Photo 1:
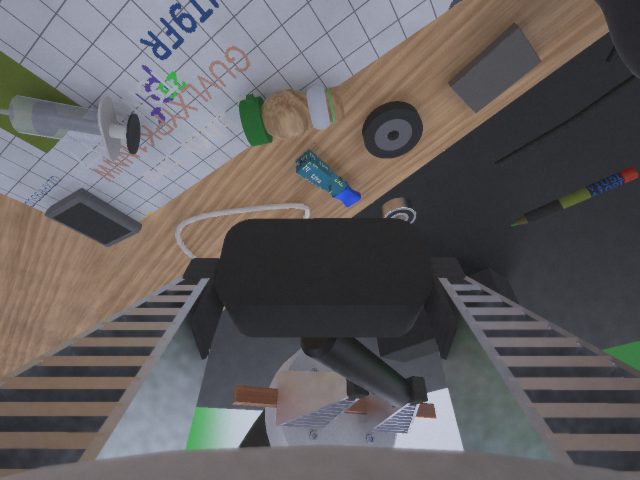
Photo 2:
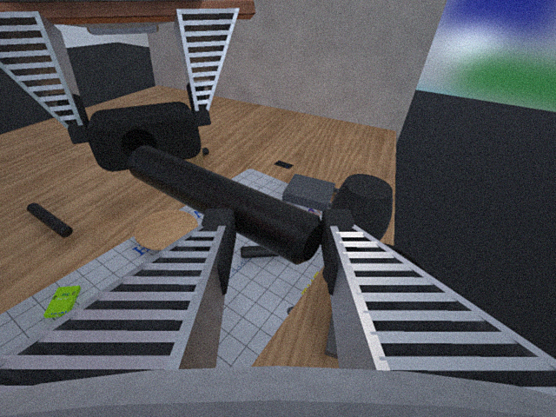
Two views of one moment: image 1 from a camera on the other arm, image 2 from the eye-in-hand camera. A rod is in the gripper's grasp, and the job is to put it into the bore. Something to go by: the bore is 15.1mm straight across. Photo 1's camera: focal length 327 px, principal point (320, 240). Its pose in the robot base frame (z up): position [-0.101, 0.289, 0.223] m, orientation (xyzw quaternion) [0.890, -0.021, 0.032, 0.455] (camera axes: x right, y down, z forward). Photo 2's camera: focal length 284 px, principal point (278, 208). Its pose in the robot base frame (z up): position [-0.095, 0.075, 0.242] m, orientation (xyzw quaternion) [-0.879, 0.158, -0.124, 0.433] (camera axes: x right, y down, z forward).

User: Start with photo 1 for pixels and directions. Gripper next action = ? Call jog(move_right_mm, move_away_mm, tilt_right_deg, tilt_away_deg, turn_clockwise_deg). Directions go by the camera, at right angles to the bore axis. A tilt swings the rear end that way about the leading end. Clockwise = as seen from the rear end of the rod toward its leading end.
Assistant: jog(-1.1, 1.6, -29, 4, 0)
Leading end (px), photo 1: (315, 334)
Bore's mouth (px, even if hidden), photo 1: (309, 299)
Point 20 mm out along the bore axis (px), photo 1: (311, 328)
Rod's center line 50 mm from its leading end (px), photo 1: (375, 376)
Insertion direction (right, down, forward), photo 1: [-0.01, -0.61, -0.79]
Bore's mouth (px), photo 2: (139, 145)
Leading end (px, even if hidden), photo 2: (143, 161)
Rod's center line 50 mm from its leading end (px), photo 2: (233, 205)
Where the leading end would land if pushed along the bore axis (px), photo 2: (141, 141)
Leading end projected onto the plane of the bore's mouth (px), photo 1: (313, 304)

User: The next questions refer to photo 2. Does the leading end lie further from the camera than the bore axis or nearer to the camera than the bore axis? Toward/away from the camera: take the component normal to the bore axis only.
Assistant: Nearer

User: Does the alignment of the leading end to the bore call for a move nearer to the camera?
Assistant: No

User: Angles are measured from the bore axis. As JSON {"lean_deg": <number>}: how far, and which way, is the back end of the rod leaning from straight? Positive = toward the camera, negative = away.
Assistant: {"lean_deg": 8}

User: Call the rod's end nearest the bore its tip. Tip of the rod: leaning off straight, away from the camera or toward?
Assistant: Away
